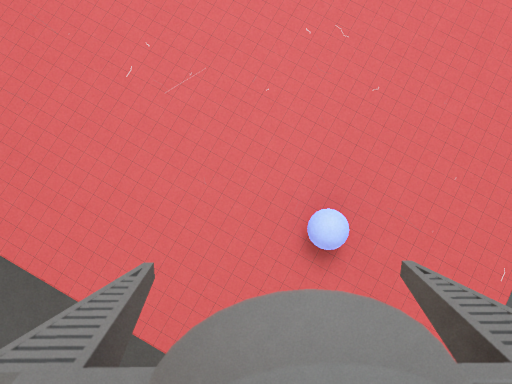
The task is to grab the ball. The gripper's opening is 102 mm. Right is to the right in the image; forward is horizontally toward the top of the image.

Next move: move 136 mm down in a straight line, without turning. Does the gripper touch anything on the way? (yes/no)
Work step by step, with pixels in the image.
Path of the gripper's tip: [278, 269] to [265, 259]
Height above the table: 181 mm to 46 mm
Nothing is in the way.
Answer: no
